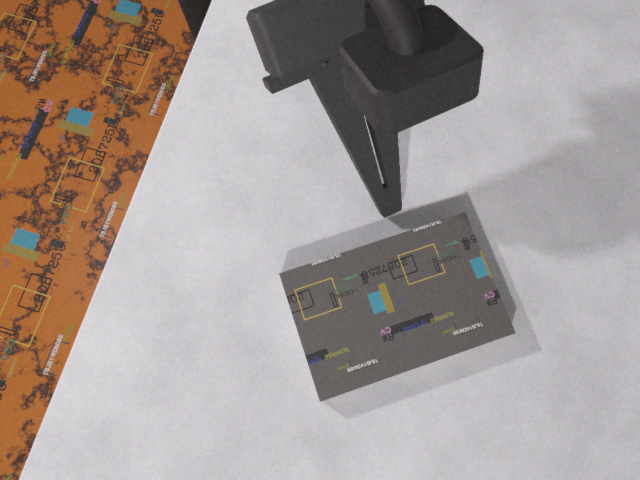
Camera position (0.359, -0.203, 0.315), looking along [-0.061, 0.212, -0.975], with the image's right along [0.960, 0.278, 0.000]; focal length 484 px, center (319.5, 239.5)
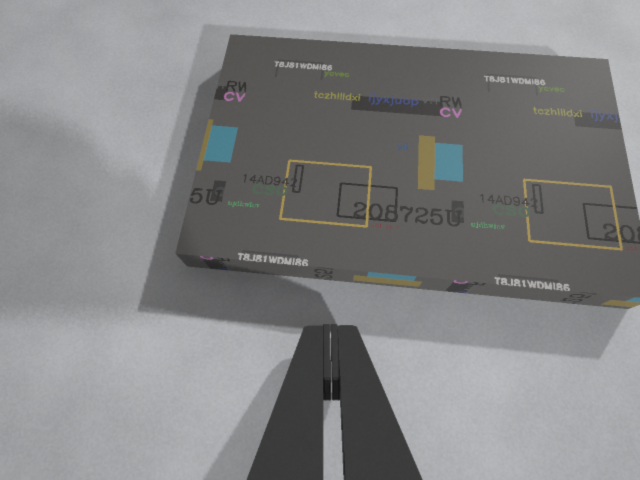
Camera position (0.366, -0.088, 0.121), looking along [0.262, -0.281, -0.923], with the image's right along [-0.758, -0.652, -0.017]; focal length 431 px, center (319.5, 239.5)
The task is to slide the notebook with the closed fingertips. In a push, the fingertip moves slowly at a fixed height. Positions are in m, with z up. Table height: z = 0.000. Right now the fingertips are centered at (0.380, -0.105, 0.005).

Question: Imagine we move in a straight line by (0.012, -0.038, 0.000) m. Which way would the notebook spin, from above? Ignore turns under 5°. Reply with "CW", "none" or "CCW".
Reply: none

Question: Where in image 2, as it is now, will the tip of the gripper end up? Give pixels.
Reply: (381, 211)
